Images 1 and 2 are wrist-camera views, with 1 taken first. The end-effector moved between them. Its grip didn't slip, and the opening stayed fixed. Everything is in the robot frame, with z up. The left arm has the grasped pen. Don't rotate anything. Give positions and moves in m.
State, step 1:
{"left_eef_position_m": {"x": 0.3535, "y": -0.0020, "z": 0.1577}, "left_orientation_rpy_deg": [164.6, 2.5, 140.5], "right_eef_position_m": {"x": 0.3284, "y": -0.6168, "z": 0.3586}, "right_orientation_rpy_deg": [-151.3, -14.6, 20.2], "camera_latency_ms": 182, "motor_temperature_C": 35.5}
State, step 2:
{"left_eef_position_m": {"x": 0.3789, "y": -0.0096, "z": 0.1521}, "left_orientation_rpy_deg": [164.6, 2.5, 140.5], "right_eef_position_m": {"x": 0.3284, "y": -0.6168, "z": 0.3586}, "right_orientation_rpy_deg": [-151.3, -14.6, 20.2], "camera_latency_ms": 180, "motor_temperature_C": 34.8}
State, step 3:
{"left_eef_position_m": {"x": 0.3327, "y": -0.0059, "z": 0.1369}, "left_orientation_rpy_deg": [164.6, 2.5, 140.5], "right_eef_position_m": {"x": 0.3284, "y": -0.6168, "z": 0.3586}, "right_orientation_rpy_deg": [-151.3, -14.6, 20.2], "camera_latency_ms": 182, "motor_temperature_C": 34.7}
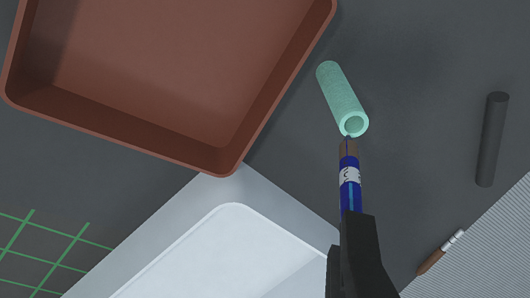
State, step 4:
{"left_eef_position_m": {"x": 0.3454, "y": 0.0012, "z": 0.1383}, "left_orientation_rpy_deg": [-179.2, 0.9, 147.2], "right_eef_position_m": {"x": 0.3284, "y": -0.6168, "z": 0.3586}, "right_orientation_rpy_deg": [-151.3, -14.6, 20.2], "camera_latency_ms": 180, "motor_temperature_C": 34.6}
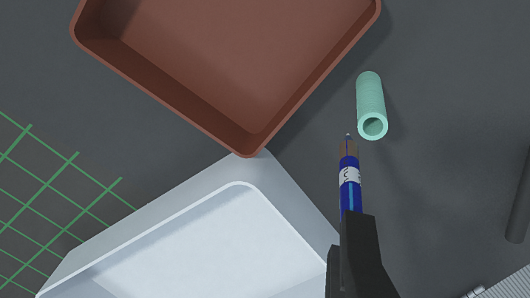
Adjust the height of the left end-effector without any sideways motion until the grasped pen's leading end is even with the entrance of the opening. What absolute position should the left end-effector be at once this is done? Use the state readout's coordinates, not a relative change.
{"x": 0.3454, "y": 0.0012, "z": 0.1367}

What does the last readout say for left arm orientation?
[-179.2, 0.9, 147.2]
